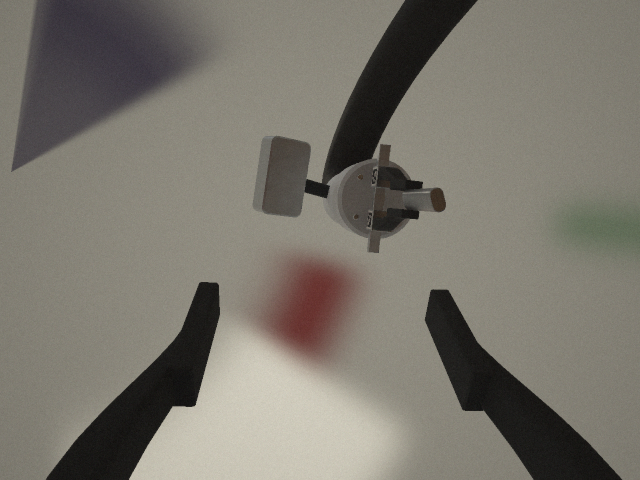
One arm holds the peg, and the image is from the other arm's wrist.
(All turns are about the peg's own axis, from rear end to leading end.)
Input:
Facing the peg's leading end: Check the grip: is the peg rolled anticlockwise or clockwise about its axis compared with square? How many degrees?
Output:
Anticlockwise, 21°

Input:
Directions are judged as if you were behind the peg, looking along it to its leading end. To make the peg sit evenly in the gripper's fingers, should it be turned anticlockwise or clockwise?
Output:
Anticlockwise

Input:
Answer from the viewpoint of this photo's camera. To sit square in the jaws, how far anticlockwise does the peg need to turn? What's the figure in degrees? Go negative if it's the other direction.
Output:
-21

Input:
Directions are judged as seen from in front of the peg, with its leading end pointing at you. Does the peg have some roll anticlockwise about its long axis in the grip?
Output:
Yes
